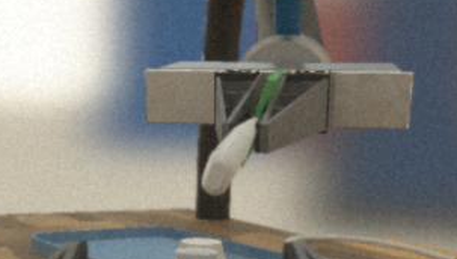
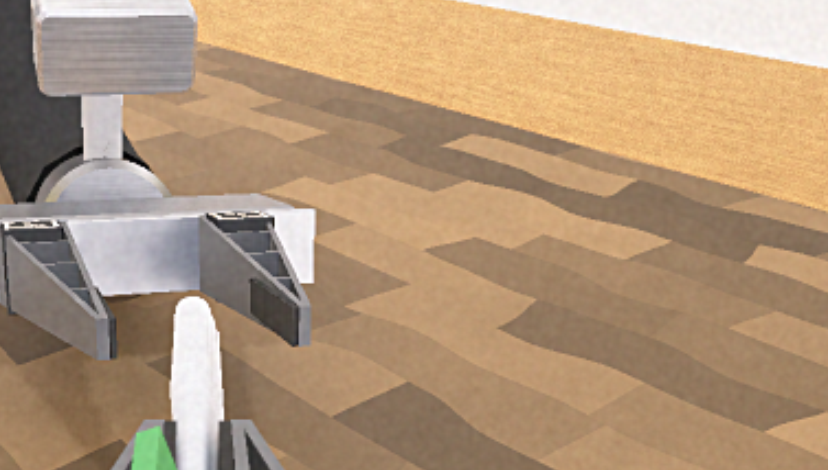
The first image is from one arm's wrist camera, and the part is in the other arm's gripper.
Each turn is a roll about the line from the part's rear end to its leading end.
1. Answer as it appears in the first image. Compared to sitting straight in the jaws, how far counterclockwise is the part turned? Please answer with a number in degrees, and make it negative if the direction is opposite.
-19
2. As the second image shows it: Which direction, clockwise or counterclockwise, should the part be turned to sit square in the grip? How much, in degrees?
clockwise, 19 degrees
